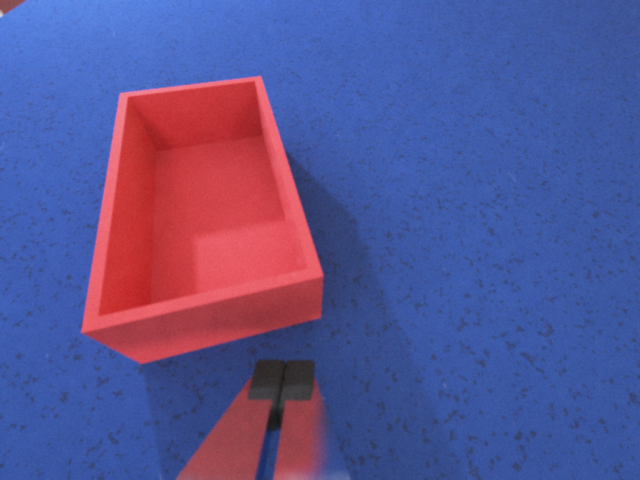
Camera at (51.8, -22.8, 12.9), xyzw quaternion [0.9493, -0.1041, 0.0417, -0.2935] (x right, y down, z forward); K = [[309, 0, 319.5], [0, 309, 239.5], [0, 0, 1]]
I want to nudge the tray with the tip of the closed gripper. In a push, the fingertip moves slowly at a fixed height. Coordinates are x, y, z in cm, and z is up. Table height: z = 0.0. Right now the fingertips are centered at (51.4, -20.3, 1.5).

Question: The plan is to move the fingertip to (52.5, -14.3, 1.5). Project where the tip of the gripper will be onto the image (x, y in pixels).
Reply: (288, 227)

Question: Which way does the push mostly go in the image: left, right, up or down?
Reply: up

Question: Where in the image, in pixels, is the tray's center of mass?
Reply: (214, 202)

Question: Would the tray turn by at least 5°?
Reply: Yes
